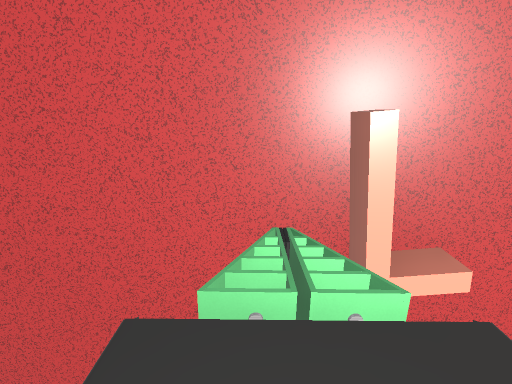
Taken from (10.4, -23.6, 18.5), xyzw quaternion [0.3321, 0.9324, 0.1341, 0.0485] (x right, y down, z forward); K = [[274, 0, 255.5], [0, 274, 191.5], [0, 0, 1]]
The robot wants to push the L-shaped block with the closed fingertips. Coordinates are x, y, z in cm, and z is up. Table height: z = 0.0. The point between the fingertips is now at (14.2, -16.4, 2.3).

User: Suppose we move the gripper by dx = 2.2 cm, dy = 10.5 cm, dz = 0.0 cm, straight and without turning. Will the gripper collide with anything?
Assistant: No
